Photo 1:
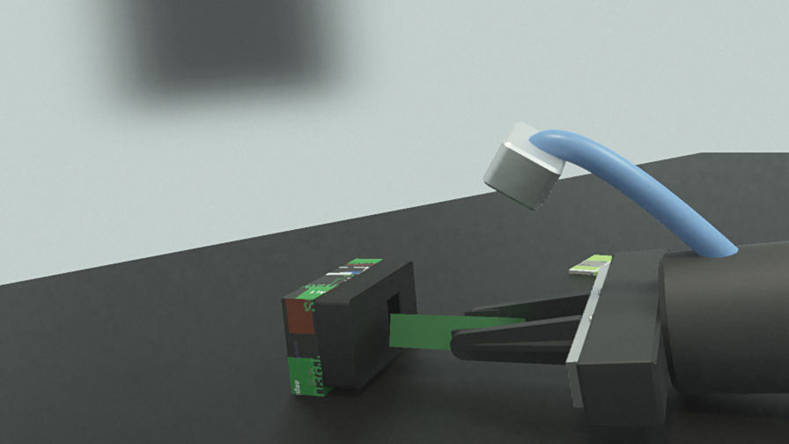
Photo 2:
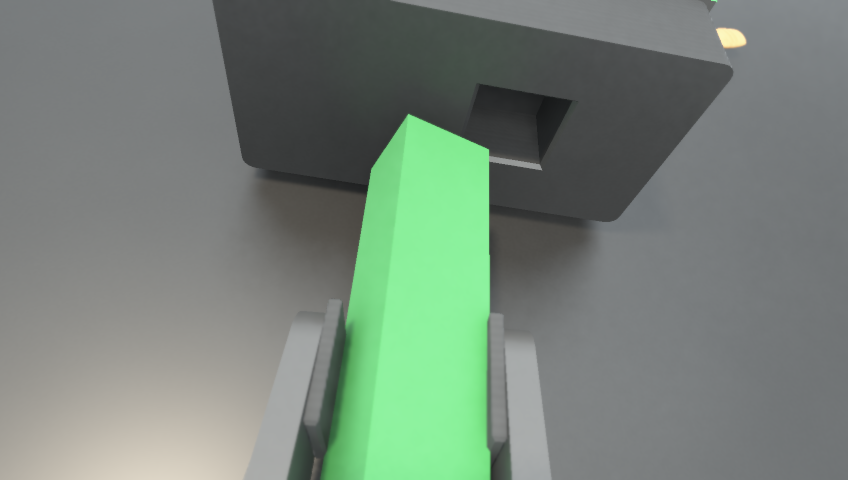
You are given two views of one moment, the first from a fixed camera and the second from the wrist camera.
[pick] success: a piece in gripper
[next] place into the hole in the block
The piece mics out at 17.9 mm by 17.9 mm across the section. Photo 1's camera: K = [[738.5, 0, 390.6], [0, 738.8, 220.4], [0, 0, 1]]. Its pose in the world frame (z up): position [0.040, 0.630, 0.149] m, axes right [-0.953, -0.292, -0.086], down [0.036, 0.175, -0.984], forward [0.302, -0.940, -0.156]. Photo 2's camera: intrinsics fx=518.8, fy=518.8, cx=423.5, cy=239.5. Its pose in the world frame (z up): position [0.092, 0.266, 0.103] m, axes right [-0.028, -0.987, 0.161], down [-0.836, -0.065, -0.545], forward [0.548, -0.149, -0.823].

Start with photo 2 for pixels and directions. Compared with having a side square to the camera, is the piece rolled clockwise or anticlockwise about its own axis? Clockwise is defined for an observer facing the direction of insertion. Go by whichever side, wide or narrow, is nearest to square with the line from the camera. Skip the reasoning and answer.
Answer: Clockwise

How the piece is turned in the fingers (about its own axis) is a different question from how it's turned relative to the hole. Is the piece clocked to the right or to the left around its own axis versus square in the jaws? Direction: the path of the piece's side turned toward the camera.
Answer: Right

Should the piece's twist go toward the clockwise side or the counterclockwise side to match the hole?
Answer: counterclockwise

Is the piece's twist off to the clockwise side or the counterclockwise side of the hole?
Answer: clockwise

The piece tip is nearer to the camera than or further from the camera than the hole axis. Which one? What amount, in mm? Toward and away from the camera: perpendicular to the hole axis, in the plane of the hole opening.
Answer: Further, 2 mm

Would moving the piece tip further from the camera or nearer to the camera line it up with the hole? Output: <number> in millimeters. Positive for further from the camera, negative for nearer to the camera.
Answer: -2

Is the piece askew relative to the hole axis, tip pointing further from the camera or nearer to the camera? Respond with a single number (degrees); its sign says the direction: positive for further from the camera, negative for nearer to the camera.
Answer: 0

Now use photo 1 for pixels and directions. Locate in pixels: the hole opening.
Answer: (395, 312)

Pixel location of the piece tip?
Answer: (396, 330)

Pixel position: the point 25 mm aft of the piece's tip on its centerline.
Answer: (438, 332)

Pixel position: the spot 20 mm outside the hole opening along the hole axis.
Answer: (427, 313)

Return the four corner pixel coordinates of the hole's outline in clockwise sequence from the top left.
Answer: (387, 301), (399, 292), (402, 322), (390, 332)

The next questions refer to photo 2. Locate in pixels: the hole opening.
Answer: (512, 130)

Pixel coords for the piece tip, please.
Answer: (428, 159)

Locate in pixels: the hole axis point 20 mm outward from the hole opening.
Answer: (515, 206)

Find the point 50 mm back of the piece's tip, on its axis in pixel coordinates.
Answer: (407, 403)

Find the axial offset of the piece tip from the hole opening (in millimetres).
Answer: 7 mm

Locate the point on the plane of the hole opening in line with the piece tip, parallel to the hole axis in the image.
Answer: (430, 135)

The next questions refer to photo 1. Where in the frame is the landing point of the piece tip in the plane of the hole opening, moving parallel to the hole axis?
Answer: (385, 329)
